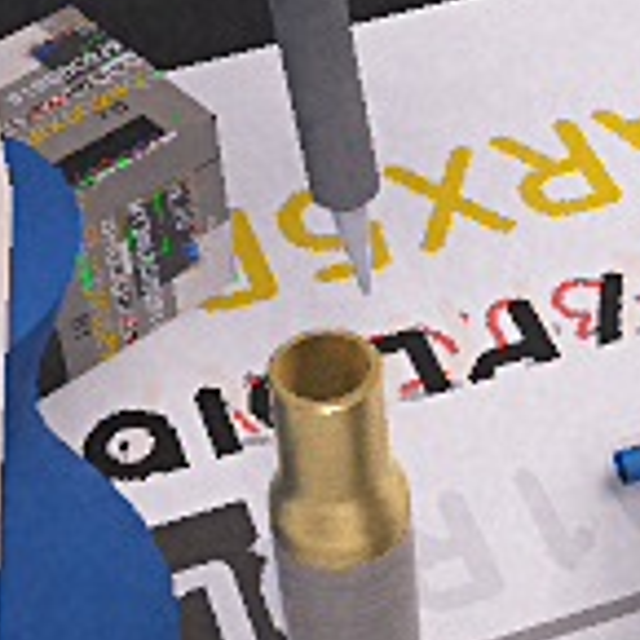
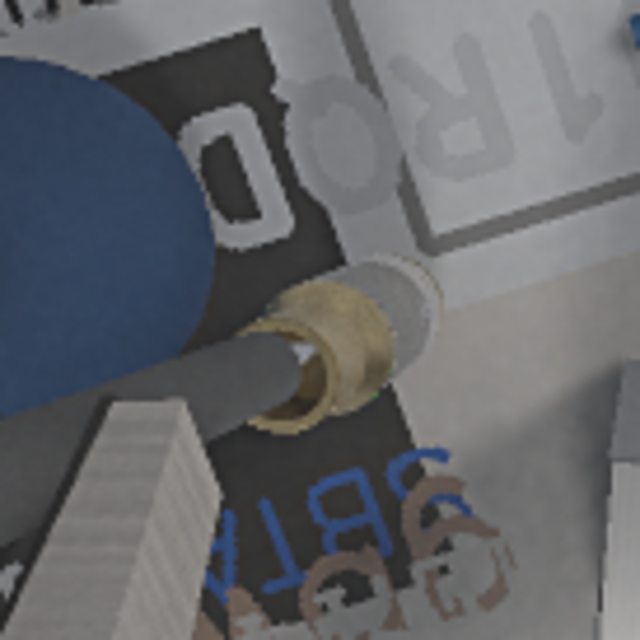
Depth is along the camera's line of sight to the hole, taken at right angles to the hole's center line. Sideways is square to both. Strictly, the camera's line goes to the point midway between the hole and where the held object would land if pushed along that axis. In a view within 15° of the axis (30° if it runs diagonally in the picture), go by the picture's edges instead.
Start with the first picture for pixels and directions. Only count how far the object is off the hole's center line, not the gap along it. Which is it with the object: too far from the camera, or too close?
Too far from the camera, 4.6 mm.

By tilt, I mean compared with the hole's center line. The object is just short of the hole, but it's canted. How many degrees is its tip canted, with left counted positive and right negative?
-5°

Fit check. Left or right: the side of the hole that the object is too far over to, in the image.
Right

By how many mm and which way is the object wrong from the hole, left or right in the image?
6.7 mm right

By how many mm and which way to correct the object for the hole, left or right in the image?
6.7 mm left
